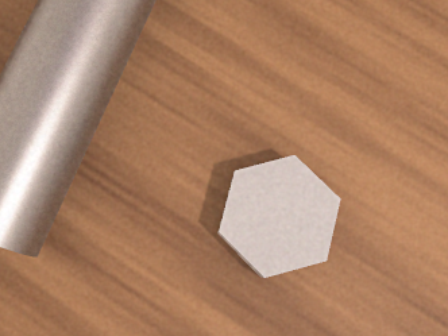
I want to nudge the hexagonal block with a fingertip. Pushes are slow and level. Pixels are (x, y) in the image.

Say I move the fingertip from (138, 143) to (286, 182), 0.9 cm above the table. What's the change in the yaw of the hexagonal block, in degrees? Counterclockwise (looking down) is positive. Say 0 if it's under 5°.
-35

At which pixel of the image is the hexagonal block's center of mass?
(277, 216)

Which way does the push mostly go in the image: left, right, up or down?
right
